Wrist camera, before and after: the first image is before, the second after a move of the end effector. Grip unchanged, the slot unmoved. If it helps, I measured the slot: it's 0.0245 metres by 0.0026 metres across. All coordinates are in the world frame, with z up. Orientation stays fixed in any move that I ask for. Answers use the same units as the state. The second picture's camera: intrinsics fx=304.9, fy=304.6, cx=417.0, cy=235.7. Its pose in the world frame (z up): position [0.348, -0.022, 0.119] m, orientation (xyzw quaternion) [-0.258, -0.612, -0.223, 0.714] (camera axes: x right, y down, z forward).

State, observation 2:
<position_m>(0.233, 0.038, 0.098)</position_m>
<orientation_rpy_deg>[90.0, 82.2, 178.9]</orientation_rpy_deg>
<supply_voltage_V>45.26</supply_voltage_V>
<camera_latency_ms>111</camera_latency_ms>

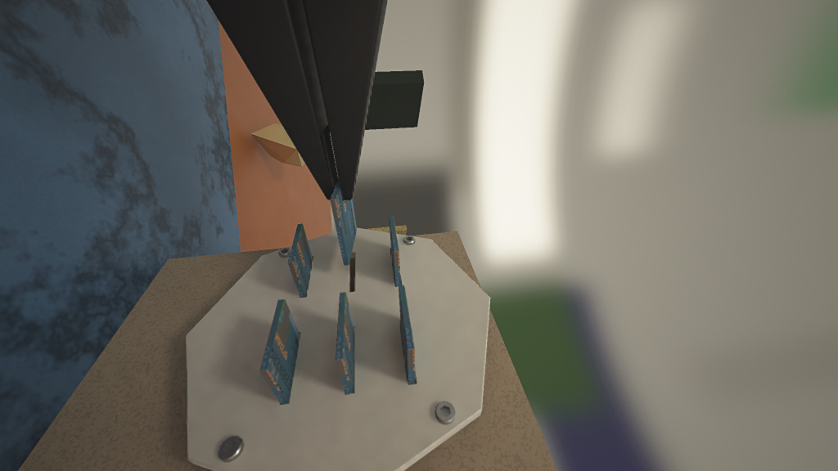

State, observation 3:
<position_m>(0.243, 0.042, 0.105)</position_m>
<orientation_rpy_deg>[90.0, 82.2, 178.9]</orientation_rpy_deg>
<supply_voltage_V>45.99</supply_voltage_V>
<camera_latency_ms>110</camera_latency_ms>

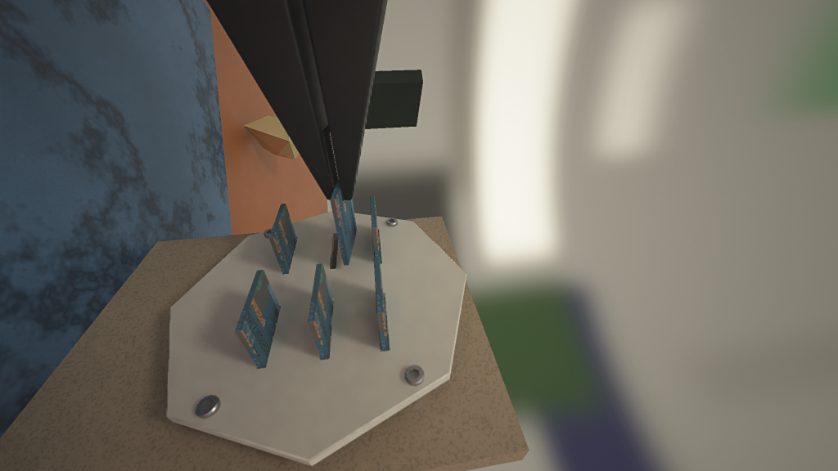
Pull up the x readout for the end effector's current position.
0.243
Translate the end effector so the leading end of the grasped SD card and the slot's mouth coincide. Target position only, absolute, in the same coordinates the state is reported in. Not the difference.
(0.240, 0.046, 0.097)
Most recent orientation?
[90.0, 82.2, 178.9]
